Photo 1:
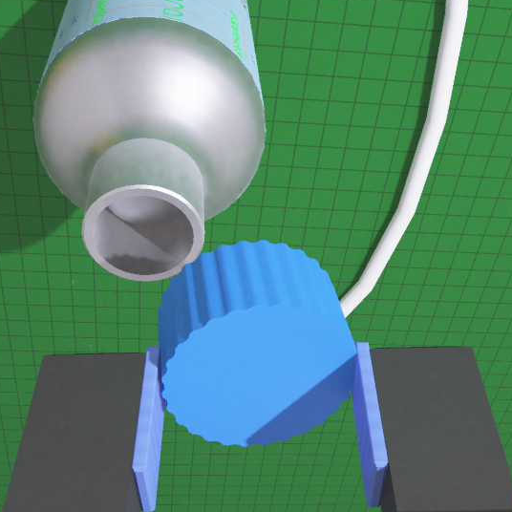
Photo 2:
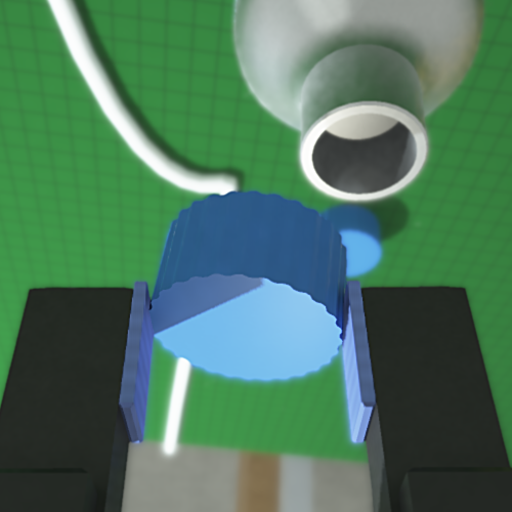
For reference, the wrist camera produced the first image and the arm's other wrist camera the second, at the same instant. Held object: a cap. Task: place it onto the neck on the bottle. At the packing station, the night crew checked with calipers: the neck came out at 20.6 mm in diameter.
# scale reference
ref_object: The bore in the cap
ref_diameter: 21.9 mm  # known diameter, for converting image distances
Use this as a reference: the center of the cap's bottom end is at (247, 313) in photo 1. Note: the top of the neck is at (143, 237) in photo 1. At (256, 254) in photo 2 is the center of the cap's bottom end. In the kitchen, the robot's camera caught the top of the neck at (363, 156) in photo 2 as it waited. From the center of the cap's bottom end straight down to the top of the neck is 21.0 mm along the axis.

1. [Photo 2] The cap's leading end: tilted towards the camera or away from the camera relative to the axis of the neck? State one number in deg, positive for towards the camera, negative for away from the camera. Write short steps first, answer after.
If it were straight, the cap would be seen about 49° from end-on
It's seen about 52° from end-on
Its back end leans 52 - 49 = 3° away from the camera, so its leading end points towards the camera
Answer: 3
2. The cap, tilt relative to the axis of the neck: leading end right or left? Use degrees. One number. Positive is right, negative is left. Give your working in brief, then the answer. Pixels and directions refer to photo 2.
Leading end at (256, 254)
10 mm back along its center line: (247, 310)
If it were straight, that would be at (253, 309)
The difference has a component of 5.8 px left
At about 7.22 px/mm, that's 5.8 / 7.22 = 0.8 mm
Its back end leans asin(0.8 / 10) = 5° that way, so its leading end points right
Answer: 5
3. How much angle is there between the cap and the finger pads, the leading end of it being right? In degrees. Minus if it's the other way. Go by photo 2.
8
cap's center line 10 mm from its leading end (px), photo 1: (257, 361)
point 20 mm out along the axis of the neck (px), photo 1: (137, 319)
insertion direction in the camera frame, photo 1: [-0.07, -0.64, 0.77]
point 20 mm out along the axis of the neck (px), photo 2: (369, 249)
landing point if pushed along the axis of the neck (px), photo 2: (262, 156)
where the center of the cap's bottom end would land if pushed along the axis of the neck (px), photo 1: (240, 227)
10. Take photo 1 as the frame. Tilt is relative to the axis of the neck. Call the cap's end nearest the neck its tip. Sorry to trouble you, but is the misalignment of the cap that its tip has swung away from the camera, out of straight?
Yes
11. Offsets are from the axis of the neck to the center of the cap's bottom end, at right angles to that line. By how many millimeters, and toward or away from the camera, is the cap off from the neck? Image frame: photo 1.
1.9 mm toward the camera.
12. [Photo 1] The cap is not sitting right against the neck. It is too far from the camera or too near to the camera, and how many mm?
Too near to the camera, by 1.9 mm.
